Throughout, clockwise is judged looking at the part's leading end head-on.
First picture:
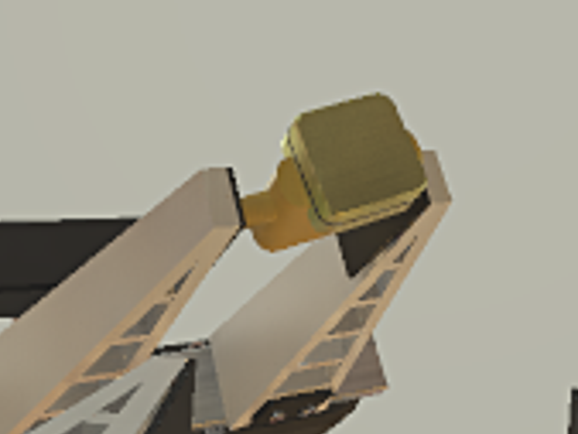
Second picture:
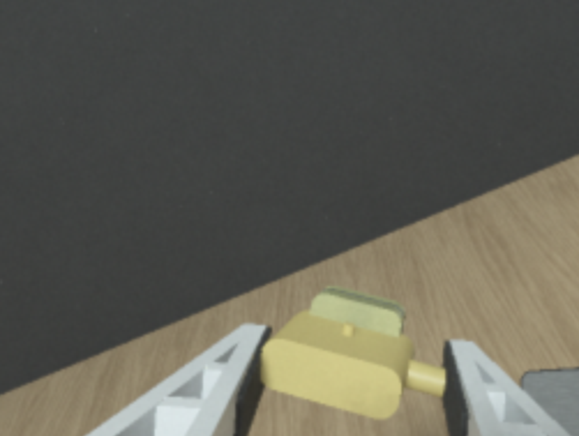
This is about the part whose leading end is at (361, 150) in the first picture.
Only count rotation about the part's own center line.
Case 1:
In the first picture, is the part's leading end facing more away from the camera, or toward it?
toward
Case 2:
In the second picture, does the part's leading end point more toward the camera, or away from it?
away
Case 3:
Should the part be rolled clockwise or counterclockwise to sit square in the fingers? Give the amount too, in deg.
8° clockwise
